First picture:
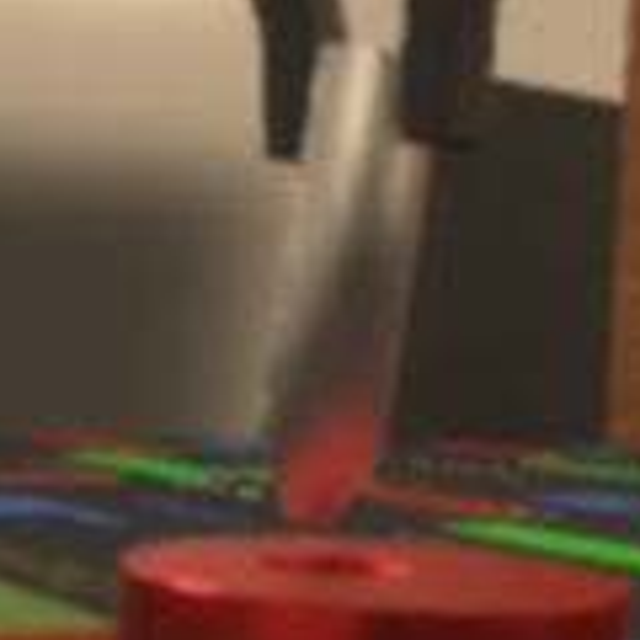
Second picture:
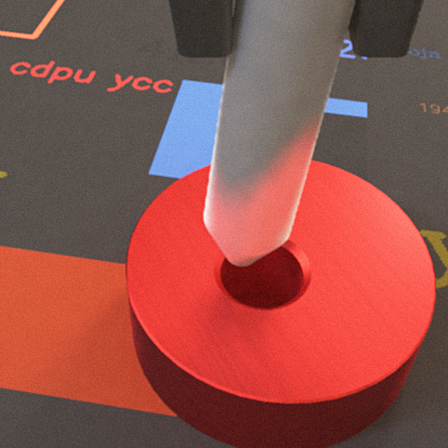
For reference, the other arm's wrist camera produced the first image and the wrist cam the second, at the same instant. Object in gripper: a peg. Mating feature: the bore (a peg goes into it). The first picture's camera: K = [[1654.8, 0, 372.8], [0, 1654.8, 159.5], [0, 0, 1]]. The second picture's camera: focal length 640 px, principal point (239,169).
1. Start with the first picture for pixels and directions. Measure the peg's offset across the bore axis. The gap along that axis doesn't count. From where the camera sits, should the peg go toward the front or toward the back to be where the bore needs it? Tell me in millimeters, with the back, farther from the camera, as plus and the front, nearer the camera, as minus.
-3.6 mm
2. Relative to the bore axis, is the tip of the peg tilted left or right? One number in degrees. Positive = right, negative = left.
-6
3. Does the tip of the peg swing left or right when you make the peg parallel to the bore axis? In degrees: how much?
6° right
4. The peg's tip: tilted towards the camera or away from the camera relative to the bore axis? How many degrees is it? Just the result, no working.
2° away
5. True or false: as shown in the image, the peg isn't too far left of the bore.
False
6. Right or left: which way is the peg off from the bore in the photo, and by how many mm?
Left, 4.7 mm
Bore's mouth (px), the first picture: (334,565)
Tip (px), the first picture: (307,520)
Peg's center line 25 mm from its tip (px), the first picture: (332,363)
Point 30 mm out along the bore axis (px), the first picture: (346,372)
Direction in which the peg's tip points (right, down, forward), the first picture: [-0.16, 0.98, -0.08]
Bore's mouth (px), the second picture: (262,269)
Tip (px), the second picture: (240,255)
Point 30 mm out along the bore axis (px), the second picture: (272,183)
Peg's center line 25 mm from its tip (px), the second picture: (256,178)
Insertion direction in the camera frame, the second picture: [-0.05, 0.73, 0.68]
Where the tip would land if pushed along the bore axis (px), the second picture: (239,271)
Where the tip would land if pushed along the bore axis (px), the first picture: (304,560)
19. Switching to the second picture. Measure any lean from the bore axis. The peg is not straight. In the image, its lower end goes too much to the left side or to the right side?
left
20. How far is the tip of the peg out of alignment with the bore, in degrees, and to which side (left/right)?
5 degrees, left
